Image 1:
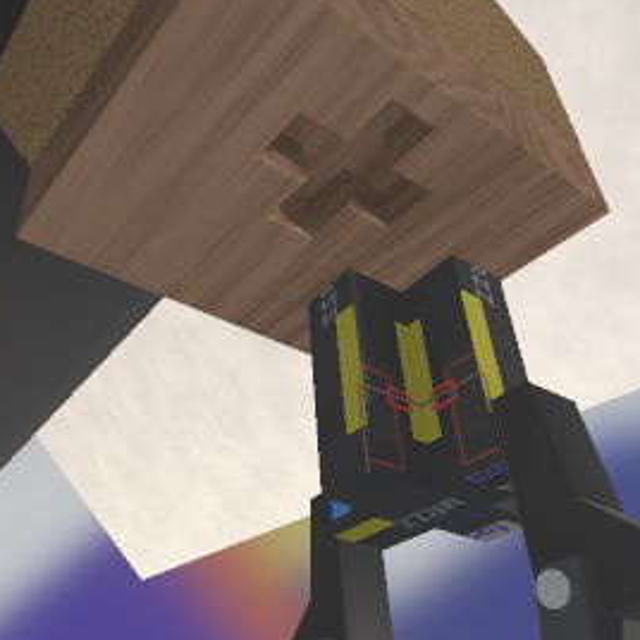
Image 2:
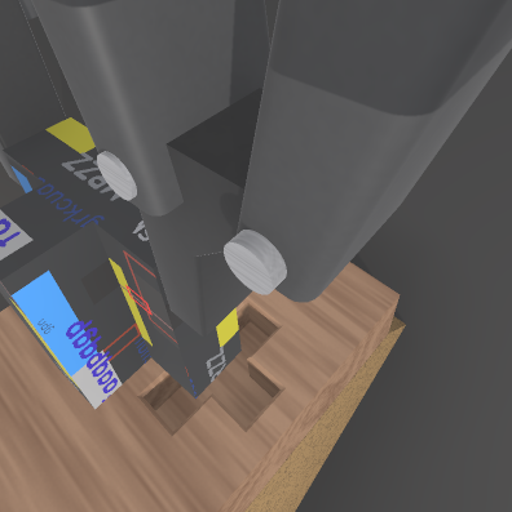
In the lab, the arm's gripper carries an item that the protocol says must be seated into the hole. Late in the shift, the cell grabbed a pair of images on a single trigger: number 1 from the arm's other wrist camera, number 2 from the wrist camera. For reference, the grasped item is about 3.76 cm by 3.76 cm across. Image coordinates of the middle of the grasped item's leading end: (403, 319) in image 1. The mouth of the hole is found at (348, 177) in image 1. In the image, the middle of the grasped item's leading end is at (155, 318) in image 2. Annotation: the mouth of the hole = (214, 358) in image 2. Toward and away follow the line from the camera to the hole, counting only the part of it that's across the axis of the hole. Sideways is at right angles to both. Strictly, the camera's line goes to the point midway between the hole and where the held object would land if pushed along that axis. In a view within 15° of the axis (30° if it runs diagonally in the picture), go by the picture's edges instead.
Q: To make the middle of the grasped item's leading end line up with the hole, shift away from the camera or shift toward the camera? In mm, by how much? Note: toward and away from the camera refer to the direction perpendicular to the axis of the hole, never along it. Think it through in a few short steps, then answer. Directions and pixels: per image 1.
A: Image 1: leading end at (403, 319), hole at (348, 177)
Image 2: leading end at (155, 318), hole at (214, 358)
Let g be the gap along the axis, d the offset away from image 1's camera, and s the offset to the right in image 1
s ≈ 5.9 mm
In image 1 it looks 29.0 mm out along the axis: 0.69 g + 0.72 d - 0.02 s = 29.0
In image 2 it looks -9.2 mm across the axis (right is positive): -0.98 d - 0.2 s = -9.2
Solving: g = 33.7 mm, d = 8.2 mm
Answer: Toward, 8.2 mm
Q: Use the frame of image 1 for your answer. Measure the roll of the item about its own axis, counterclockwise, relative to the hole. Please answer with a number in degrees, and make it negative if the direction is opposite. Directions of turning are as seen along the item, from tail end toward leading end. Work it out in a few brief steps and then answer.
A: Across its leading end, its midline runs from (342, 363) to (476, 266)
Matched to the hole, that would run from (338, 361) to (480, 268)
So it's rolled about 3° counterclockwise
Answer: +3
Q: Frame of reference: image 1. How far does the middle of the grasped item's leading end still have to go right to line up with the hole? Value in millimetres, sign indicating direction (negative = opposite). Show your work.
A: Leading end at (403, 319), hole at (348, 177)
Gap along the axis ≈ 33.5 mm
Pushed straight in, it lands at (379, 198)
Its miss has a component of 27.3 px right
Scale that way ≈ 4.64 px/mm
Offset = 27.3 / 4.64 = 5.9 mm
Answer: -5.9
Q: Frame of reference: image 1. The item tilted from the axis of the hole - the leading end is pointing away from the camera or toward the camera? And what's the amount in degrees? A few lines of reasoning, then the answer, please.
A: Leading end at (403, 319)
30 mm back along its center line: (426, 459)
If it were straight, that would be at (430, 460)
The difference has a component of 1.4 px toward the camera
At about 2.38 px/mm, that's 1.4 / 2.38 = 0.6 mm
Its tail end leans asin(0.6 / 30) = 1° that way, so its leading end points away from the camera
Answer: Away, 1 degree
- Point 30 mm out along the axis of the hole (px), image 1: (365, 285)
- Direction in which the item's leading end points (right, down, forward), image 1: [0.00, -0.80, 0.60]
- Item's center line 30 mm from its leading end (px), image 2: (119, 220)
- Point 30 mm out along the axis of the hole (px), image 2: (197, 298)
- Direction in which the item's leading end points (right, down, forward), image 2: [0.00, 0.72, 0.69]
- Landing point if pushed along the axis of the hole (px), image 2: (183, 384)
